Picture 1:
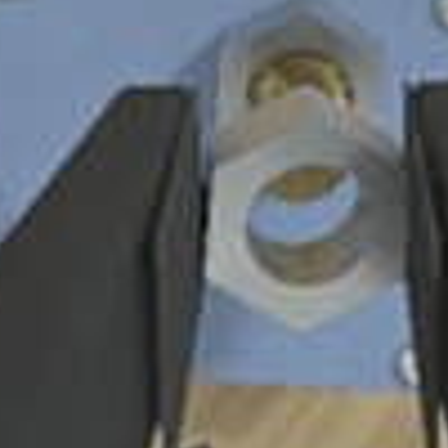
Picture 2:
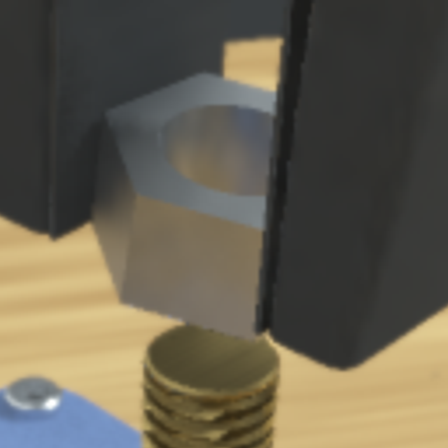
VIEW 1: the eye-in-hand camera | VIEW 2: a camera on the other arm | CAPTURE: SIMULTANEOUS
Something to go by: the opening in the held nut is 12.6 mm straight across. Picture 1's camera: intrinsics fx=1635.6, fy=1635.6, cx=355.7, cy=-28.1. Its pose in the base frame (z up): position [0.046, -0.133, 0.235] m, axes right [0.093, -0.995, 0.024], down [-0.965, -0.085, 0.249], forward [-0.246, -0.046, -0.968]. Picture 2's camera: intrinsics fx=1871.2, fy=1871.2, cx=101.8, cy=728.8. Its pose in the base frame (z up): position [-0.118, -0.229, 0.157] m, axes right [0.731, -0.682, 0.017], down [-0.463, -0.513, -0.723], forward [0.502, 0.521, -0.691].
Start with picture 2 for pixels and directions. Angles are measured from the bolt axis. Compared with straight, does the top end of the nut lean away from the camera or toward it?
toward
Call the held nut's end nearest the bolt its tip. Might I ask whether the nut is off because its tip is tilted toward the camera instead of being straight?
No
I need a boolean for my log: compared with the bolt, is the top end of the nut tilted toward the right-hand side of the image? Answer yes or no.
yes
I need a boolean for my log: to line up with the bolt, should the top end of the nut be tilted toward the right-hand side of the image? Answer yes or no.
no
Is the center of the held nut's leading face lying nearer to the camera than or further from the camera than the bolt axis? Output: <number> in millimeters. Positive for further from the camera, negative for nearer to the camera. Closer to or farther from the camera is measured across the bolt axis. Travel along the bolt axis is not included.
0
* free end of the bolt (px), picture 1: x=298, y=154
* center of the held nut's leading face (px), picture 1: x=296, y=186
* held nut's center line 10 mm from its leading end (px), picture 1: x=310, y=225
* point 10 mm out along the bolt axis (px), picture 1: x=297, y=190
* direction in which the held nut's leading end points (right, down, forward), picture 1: [-0.16, -0.25, 0.95]
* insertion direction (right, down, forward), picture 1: [-0.02, -0.25, 0.97]
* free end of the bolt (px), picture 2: x=212, y=355
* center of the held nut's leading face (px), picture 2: x=218, y=259
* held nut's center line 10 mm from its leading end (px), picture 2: x=239, y=151
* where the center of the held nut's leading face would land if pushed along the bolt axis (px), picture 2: x=212, y=354
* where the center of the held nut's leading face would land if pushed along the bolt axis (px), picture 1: x=297, y=154
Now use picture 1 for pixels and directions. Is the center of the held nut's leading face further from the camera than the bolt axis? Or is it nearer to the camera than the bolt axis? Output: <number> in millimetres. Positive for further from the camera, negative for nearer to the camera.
0
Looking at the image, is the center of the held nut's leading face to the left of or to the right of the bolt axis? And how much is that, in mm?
0 mm
